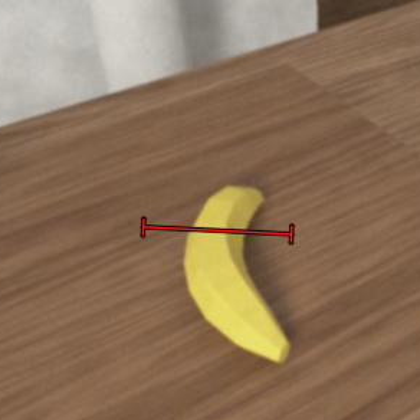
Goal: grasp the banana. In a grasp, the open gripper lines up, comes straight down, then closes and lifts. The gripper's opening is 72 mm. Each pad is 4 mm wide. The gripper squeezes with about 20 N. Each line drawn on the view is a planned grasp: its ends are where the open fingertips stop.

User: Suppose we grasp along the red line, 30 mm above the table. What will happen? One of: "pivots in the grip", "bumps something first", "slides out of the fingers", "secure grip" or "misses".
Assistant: misses
